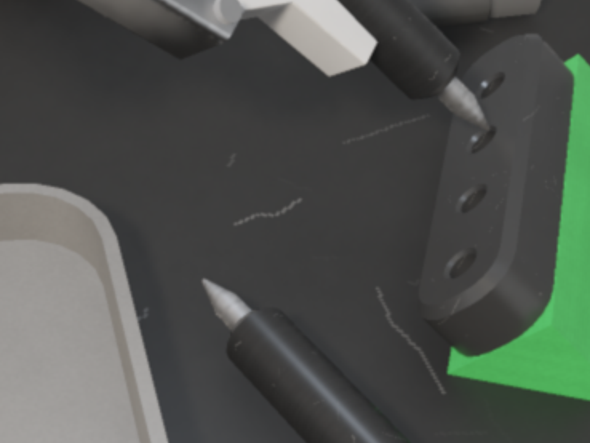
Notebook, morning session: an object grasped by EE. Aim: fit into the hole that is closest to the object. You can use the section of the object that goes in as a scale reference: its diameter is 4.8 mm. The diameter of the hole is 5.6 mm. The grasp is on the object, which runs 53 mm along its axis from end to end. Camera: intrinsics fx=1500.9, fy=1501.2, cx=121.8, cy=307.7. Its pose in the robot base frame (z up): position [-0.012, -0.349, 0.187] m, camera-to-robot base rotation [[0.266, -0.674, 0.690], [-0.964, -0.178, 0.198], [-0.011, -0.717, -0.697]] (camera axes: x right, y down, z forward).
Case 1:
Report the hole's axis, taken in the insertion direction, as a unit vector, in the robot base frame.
[0.00, -0.73, -0.69]
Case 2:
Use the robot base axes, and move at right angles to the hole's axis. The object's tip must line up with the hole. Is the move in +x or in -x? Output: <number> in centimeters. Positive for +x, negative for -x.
-0.08
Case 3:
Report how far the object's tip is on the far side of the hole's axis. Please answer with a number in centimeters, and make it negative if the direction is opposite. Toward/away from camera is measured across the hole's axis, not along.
-0.03
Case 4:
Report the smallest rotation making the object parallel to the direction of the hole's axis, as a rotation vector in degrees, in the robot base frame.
[0, 3, -3]
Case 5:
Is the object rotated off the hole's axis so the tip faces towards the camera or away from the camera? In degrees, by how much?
3.4° away
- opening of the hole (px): (481, 139)
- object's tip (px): (488, 129)
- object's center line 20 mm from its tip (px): (418, 59)
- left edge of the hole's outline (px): (469, 150)
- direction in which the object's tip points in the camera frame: [0.72, 0.58, 0.38]
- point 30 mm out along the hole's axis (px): (374, 28)
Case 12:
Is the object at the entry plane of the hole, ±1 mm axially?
yes
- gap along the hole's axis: 0.07 cm
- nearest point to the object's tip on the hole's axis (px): (478, 137)
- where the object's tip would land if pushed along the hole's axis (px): (491, 131)
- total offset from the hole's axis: 0.23 cm
